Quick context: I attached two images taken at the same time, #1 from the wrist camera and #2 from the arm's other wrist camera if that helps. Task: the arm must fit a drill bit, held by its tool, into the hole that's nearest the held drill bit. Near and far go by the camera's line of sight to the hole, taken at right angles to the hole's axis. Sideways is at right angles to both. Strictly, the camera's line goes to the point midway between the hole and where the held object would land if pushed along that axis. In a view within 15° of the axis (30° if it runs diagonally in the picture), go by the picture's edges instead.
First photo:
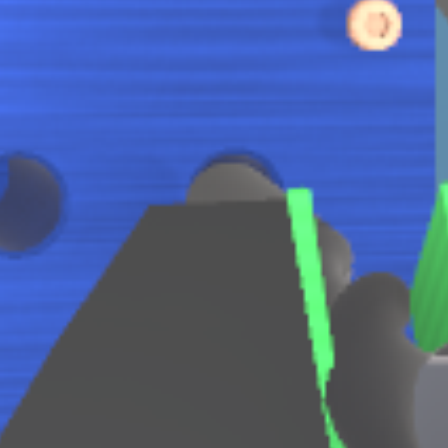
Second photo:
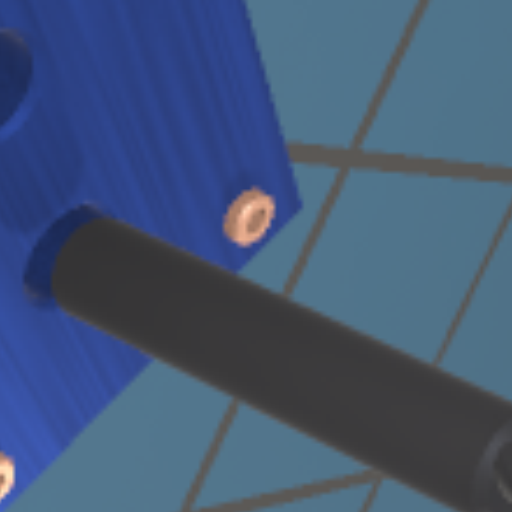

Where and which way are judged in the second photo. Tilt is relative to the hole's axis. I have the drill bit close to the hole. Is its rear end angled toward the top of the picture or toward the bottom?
Top
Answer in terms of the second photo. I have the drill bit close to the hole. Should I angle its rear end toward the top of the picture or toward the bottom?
Bottom
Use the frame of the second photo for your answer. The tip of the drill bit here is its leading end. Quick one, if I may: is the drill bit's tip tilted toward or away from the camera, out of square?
Away
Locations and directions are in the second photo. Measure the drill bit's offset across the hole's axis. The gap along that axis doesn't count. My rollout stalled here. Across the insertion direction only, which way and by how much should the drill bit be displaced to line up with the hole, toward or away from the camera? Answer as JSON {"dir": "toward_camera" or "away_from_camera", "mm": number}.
{"dir": "away_from_camera", "mm": 1}
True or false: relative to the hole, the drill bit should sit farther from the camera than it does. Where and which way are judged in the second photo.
True
